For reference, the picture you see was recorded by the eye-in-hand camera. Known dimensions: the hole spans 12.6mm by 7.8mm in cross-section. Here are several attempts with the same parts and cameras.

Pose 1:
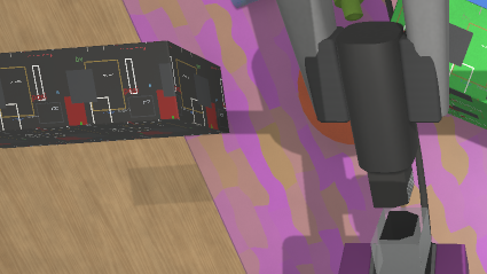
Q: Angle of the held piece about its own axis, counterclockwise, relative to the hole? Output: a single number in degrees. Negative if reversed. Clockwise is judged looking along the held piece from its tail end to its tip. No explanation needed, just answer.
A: 0

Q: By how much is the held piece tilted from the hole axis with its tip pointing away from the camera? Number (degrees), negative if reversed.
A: 0

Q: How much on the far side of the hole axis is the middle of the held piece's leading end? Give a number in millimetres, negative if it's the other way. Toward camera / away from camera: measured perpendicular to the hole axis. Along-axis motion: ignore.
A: 0.0

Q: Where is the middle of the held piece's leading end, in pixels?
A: [395, 194]

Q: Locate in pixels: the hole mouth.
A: [400, 225]

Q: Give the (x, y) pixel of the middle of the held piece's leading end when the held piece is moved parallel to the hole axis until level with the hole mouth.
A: [400, 225]

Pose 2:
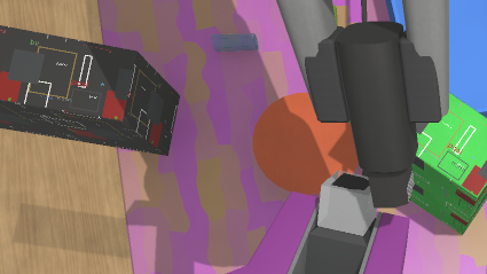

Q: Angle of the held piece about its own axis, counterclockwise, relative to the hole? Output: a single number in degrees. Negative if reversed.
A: -1

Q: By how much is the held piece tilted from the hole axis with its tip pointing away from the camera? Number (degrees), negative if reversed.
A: 13

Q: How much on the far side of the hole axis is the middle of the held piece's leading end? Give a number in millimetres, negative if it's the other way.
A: -12.3

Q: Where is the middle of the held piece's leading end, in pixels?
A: [395, 194]

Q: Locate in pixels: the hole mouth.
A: [353, 182]

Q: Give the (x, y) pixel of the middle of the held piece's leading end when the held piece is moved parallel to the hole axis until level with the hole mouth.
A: [393, 205]

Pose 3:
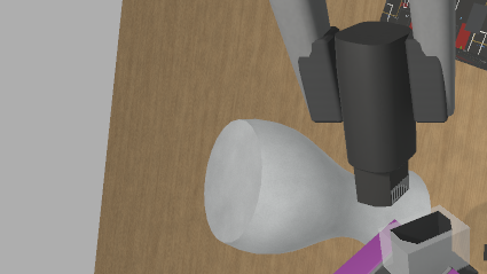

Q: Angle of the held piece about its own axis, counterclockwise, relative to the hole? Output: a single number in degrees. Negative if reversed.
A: 30

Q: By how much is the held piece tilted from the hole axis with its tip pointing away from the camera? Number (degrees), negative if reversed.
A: -1

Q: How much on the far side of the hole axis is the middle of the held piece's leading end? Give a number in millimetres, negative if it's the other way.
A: 14.0

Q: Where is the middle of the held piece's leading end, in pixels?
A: [386, 194]

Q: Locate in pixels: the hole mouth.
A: [424, 228]

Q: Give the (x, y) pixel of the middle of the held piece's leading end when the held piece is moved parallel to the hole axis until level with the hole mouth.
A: [386, 195]

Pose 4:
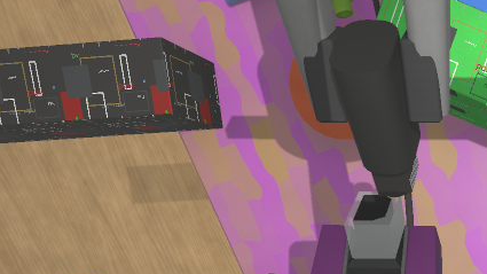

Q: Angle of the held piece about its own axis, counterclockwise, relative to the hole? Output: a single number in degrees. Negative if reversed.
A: -5

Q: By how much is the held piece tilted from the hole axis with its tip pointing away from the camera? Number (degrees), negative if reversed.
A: 18

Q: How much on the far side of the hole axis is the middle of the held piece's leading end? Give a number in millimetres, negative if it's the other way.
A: -5.0

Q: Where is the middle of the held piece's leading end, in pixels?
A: [400, 178]

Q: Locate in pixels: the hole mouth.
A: [373, 207]

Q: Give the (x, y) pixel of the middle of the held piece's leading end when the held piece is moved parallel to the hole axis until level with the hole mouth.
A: [405, 213]

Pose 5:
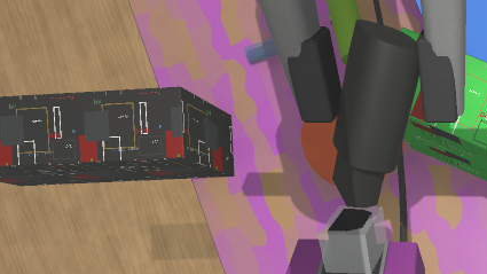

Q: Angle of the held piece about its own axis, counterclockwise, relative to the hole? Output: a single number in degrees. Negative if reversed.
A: 32

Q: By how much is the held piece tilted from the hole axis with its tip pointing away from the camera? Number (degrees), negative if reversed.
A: 6

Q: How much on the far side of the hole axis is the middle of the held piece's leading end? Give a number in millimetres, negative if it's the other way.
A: -5.0

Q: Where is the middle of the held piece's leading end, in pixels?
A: [355, 194]

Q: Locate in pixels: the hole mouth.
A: [351, 219]

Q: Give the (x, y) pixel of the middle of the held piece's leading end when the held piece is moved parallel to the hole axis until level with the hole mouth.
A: [360, 227]

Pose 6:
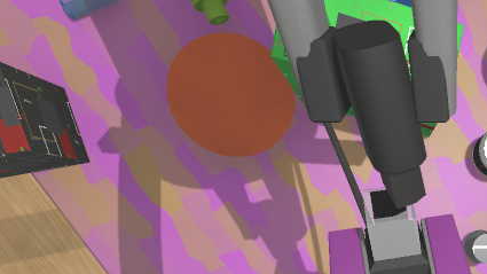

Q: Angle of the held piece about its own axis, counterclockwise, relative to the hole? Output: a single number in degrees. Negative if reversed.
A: 9

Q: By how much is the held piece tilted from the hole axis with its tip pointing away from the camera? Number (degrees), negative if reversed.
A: 3

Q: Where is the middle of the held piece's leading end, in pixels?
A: [405, 191]

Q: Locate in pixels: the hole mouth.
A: [388, 202]

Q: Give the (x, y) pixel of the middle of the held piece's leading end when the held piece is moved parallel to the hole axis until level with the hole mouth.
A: [406, 201]

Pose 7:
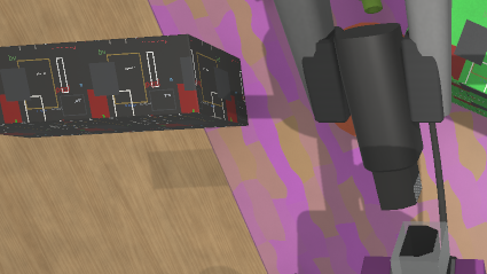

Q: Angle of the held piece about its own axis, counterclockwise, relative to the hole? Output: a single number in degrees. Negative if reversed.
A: 2

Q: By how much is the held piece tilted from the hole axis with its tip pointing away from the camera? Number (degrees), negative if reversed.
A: -8

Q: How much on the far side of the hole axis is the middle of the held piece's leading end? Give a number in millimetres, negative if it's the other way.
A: 1.3

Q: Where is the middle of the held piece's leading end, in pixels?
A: [403, 197]

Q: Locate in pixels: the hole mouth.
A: [419, 240]

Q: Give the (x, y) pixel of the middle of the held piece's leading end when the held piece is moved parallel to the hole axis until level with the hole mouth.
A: [409, 238]
